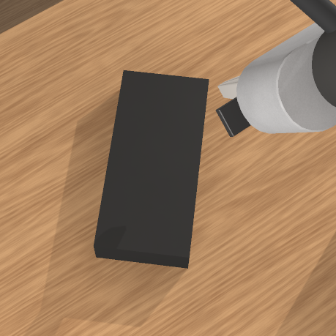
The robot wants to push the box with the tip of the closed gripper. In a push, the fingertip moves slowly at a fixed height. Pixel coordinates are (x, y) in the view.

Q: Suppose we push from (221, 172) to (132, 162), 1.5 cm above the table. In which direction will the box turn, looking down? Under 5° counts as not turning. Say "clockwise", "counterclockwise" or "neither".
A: neither
